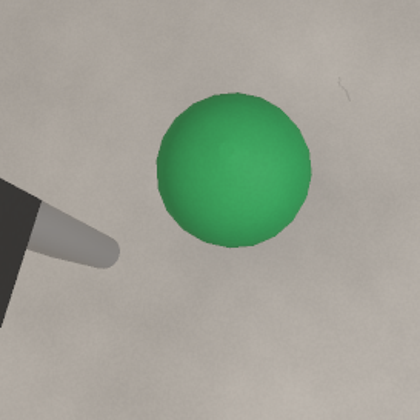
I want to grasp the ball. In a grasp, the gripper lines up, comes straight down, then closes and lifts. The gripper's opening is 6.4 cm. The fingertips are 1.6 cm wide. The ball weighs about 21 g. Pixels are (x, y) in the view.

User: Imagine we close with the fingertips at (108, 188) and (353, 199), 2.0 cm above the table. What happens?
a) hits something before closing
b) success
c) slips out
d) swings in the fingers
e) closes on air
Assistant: b
